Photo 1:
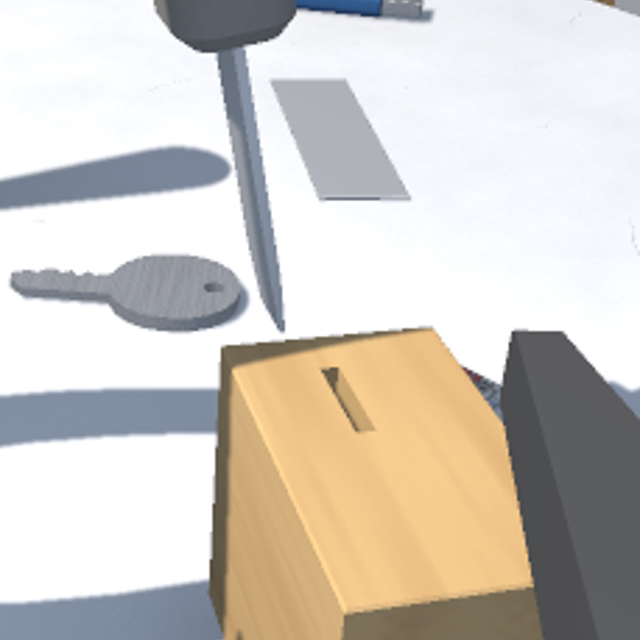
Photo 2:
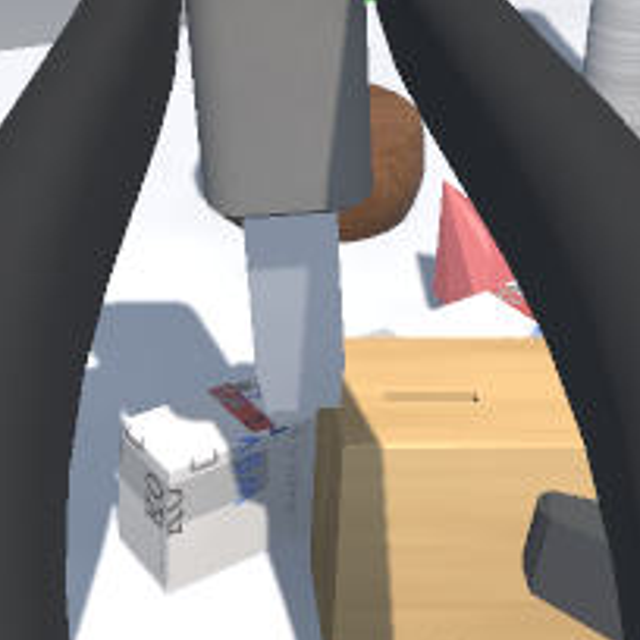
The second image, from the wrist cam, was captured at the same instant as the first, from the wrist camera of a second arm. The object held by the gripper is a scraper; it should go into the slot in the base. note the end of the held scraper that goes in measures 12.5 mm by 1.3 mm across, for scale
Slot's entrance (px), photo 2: (430, 396)
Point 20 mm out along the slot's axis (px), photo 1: (363, 247)
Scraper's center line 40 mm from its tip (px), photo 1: (222, 6)
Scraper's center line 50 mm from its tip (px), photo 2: (282, 112)
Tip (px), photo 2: (302, 407)
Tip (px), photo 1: (272, 315)
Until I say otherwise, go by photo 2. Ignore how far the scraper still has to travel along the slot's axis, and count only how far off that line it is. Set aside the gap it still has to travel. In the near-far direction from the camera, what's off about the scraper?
It's too near the camera.
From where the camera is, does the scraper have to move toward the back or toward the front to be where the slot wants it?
back
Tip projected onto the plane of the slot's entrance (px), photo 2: (302, 412)
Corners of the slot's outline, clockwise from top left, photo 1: (320, 368), (338, 367), (376, 430), (356, 433)
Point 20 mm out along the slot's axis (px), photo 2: (439, 272)
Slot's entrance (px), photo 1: (347, 398)
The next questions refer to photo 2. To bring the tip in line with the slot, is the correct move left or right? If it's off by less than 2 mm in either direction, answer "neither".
Right
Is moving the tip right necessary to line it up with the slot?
Yes
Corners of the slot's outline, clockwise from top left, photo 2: (383, 392), (475, 391), (478, 401), (385, 401)
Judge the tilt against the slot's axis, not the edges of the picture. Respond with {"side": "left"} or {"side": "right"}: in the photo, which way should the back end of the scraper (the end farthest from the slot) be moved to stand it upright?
{"side": "right"}
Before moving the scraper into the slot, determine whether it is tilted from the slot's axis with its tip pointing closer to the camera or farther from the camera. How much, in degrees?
Farther, 11.4°
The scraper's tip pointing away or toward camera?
away
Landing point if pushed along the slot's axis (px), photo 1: (272, 319)
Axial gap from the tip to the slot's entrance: 1 mm
